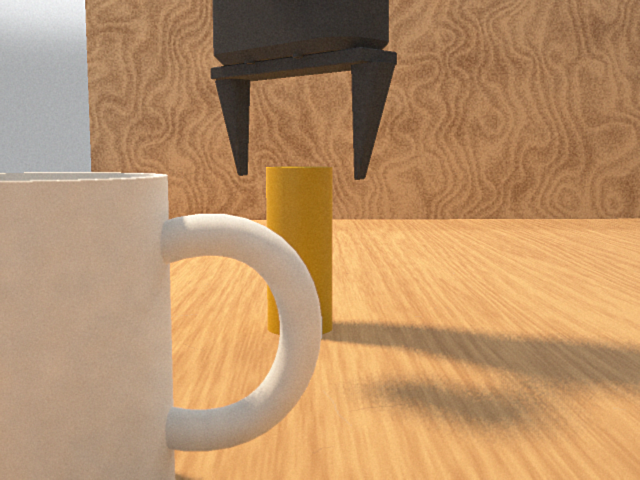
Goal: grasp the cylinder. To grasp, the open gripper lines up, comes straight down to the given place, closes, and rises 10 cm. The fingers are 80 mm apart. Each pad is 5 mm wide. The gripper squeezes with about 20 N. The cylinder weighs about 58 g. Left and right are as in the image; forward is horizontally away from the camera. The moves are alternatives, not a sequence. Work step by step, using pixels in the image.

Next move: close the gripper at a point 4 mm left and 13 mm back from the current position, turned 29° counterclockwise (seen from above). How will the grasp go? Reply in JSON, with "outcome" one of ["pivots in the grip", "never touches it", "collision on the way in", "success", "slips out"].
Open fingertips: (208, 177) and (372, 179)
Their height above the table: 74 mm
Way in: clear.
The fingers overlap it by 5 mm from their tips.
They meet a corner or a slope.
That's too steep for friction to hold.
Answer: {"outcome": "slips out"}

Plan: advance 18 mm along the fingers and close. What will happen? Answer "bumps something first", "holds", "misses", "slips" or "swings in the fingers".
Open fingertips: (244, 210) and (357, 220)
Their height above the table: 57 mm
Way in: clear.
The fingers overlap it by 23 mm from their tips.
Width at the pads: 31 mm
Once gripped, the pads press on it head-on.
Weight: about 58 g
Center of mass: (299, 248), 2 mm horizontally from the middle of where it's gripped
The pads can hold that.
Answer: holds

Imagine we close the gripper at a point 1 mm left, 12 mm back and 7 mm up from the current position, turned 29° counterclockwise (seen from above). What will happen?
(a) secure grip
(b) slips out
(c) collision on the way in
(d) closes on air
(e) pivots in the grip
Open fingertips: (214, 162) and (378, 162)
Their height above the table: 82 mm
Way in: clear.
Between the pads: nothing. They close 2 mm short of it.
Answer: d
